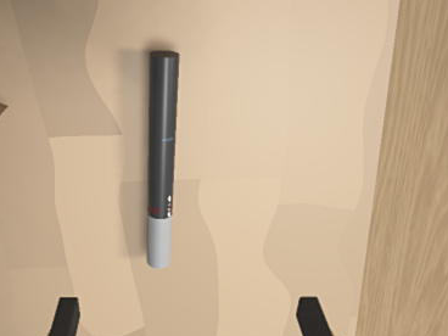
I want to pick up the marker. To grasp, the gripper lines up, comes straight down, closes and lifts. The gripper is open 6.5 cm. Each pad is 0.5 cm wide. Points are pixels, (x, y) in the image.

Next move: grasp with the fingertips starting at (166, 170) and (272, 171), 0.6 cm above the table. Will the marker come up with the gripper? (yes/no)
no
